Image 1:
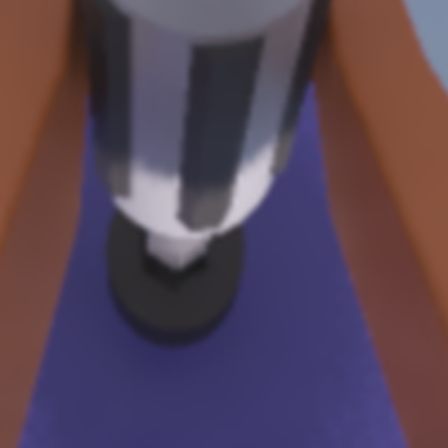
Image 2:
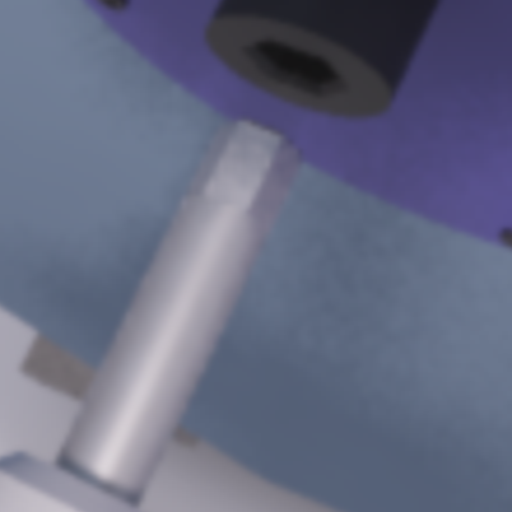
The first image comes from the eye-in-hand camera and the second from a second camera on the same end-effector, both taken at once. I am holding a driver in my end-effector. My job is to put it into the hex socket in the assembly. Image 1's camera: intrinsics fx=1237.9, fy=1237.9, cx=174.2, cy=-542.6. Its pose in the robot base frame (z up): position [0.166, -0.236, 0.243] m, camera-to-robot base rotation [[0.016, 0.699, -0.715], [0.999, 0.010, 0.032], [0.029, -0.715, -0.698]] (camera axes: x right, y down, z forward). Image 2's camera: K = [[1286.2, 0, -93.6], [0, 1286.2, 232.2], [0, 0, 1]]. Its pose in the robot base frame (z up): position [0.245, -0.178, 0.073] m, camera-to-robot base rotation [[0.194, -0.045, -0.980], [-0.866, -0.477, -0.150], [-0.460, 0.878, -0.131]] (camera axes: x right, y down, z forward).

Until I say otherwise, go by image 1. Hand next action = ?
It's lined up and straight, so slide it straight in.
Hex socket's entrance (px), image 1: [175, 246]
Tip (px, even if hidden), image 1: [176, 232]
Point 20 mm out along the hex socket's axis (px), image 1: [179, 209]
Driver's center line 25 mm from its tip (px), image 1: [181, 182]
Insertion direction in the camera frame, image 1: [-0.03, 0.72, 0.70]
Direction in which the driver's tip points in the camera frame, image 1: [-0.03, 0.72, 0.70]
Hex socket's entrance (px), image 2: [295, 68]
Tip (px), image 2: [263, 137]
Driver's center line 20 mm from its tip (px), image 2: [186, 296]
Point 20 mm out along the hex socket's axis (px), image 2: [219, 225]
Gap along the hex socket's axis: 8.8 mm
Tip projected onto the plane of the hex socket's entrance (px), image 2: [297, 69]
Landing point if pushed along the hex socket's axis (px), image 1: [175, 247]
